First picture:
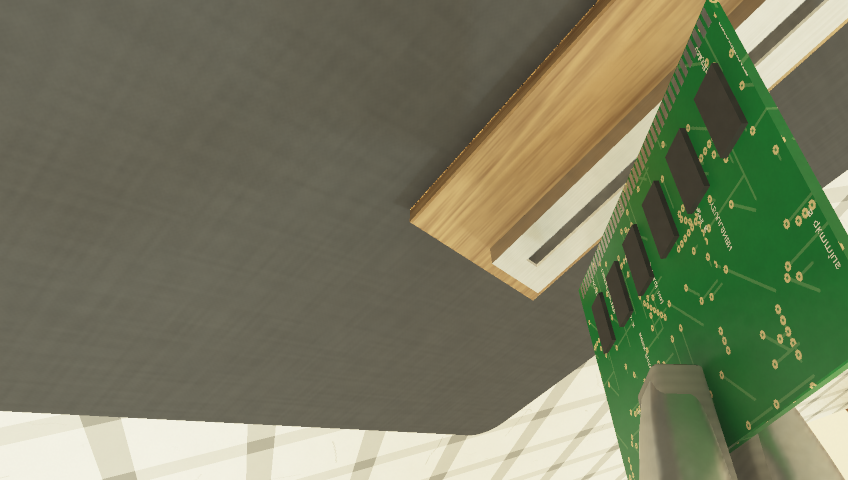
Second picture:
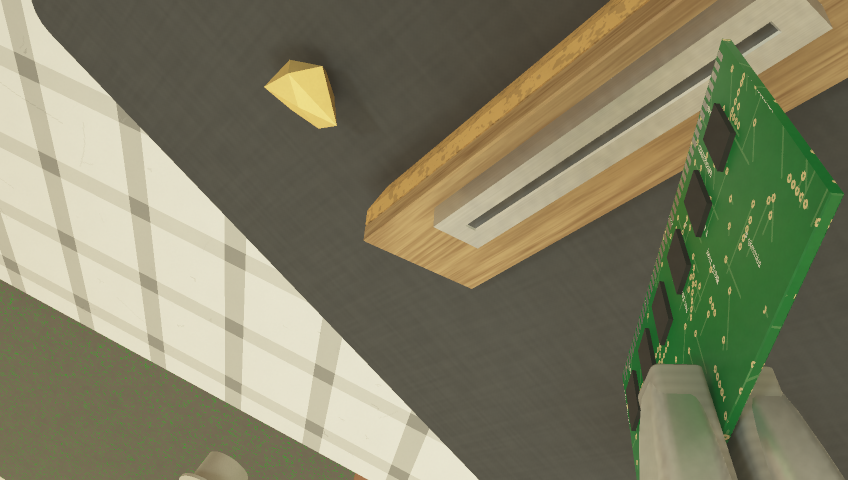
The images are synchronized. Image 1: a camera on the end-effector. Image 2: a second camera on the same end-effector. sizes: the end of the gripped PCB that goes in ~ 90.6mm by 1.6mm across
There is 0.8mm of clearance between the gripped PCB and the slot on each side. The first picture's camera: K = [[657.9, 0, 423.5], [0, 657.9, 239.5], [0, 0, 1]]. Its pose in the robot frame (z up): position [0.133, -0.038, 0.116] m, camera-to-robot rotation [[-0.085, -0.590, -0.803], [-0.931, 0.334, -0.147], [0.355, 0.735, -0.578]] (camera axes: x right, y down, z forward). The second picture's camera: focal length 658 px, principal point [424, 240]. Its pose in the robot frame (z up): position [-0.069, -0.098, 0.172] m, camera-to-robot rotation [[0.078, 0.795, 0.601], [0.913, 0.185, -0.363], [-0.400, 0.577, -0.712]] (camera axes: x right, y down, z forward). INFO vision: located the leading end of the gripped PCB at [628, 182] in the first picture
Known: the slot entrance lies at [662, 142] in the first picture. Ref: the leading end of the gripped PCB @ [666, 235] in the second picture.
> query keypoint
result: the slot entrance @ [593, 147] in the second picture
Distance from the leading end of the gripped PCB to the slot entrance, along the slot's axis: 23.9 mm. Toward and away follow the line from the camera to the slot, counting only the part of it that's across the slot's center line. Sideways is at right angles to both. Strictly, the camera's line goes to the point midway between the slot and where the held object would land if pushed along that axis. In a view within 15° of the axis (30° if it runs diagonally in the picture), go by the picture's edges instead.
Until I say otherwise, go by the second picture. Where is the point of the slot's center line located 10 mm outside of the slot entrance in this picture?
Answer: [597, 178]
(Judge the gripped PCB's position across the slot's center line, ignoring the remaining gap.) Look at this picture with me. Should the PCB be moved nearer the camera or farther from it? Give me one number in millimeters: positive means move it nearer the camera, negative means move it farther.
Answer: +7.3 mm
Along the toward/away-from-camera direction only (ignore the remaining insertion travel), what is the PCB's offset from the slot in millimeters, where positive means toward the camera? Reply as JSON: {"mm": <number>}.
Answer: {"mm": -7.3}
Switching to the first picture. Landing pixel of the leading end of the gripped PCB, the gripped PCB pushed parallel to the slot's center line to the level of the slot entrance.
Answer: [603, 133]
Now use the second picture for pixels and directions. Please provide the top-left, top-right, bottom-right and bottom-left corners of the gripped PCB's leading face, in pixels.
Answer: [718, 49], [726, 50], [630, 368], [623, 368]
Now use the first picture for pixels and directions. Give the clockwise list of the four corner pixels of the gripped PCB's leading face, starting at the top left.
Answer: [701, 9], [710, 9], [586, 285], [580, 285]
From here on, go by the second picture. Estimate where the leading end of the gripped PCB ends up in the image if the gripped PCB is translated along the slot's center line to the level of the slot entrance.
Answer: [652, 156]
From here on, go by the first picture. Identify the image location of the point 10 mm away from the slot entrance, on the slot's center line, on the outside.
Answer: [675, 162]
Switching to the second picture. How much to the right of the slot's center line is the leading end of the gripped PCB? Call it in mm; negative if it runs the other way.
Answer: 13.3
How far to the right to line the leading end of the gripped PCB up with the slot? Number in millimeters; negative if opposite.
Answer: -13.3
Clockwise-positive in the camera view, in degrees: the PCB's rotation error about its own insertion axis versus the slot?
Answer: -37°
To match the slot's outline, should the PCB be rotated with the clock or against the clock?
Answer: with
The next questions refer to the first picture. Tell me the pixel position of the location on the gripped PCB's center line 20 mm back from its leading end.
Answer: [656, 262]
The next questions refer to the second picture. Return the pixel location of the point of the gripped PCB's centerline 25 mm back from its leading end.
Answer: [686, 306]
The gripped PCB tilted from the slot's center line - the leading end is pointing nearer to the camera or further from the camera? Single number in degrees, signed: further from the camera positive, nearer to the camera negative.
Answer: 21
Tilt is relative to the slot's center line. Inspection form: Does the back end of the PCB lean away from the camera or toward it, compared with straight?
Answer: The back end leans 21° toward the camera.
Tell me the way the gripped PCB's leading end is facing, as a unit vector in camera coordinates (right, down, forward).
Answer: [0.14, -0.57, 0.81]
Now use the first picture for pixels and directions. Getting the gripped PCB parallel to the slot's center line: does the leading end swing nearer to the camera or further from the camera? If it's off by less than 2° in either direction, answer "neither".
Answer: further
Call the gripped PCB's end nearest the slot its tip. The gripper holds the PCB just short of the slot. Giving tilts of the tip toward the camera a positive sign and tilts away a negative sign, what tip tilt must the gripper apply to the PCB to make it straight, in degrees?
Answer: -20°
